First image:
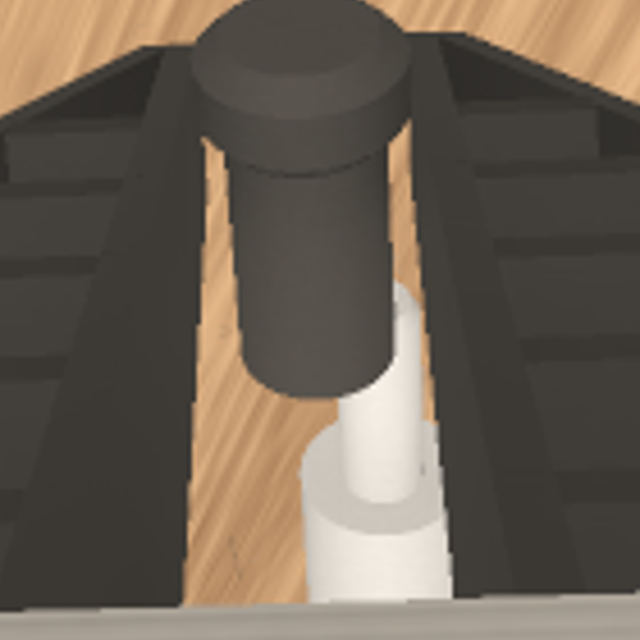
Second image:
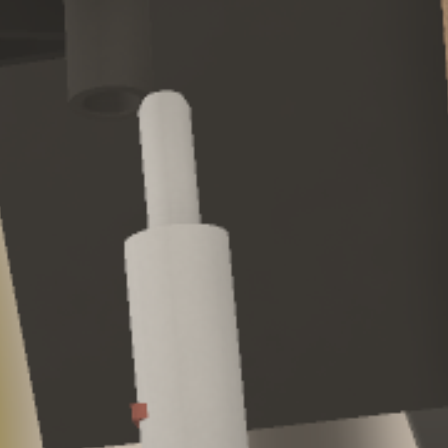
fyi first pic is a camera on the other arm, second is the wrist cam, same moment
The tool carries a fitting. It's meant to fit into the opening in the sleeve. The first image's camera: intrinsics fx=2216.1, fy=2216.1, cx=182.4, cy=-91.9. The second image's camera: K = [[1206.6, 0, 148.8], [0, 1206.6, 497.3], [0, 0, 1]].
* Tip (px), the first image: [376, 299]
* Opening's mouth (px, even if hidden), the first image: [317, 346]
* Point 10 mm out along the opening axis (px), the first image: [325, 462]
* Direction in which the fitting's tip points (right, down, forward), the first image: [-0.07, -0.84, -0.54]
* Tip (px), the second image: [163, 99]
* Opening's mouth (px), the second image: [111, 104]
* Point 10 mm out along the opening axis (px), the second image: [115, 188]
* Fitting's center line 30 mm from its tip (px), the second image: [187, 365]
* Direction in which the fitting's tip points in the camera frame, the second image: [-0.09, -0.99, 0.08]
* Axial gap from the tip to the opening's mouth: 2 mm
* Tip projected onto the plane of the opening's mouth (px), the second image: [162, 85]
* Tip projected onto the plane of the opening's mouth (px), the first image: [375, 280]

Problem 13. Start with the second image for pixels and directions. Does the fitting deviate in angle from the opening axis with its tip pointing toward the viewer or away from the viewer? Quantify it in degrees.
0 degrees

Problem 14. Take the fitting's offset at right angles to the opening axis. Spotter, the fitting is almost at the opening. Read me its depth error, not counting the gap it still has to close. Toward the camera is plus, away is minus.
+4 mm

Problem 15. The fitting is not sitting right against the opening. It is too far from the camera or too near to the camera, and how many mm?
Too near to the camera, by 4 mm.

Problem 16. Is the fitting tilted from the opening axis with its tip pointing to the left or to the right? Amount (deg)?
Left, 2 degrees

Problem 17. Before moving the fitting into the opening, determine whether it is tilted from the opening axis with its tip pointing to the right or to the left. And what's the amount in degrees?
Left, 2 degrees

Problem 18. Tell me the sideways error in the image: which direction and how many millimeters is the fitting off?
Right, 6 mm

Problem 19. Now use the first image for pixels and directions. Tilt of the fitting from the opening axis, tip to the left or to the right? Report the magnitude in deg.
0 degrees
